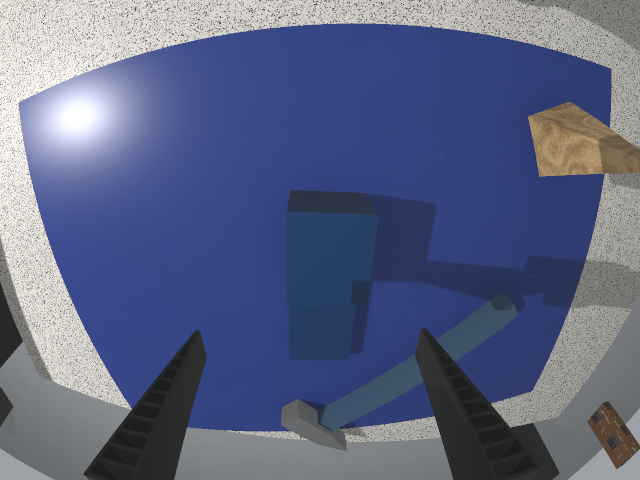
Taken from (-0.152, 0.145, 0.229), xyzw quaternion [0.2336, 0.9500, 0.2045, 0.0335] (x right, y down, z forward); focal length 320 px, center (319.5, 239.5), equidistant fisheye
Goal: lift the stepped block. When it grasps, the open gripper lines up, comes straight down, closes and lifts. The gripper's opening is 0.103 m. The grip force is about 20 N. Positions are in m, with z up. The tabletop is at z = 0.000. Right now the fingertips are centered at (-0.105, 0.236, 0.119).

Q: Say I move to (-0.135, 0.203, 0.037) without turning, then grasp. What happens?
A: It's held firmly, and lifts cleanly.
